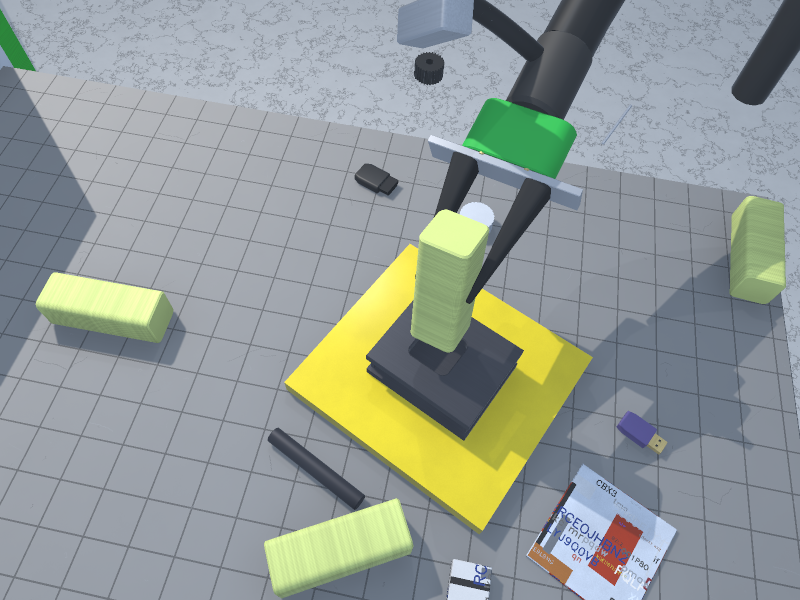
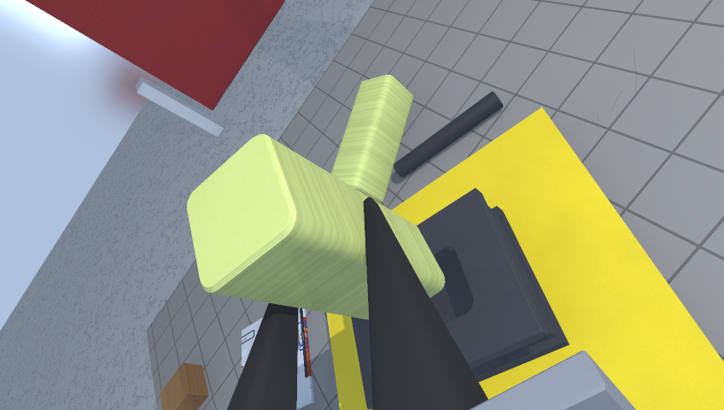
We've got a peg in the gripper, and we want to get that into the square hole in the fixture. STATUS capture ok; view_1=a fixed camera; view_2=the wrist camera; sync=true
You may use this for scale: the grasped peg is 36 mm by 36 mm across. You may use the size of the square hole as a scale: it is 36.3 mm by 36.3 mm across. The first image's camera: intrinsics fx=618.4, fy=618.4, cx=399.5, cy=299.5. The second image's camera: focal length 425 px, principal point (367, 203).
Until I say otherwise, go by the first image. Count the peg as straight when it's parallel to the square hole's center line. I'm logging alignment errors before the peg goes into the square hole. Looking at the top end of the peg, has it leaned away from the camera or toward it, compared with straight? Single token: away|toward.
away

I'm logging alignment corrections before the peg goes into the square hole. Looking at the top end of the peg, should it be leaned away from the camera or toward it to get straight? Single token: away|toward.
toward

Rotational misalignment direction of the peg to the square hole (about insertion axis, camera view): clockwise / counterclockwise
counterclockwise

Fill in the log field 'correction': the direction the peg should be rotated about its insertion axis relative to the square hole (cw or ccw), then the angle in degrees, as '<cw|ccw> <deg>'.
cw 6

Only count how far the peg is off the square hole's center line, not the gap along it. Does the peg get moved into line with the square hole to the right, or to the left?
right
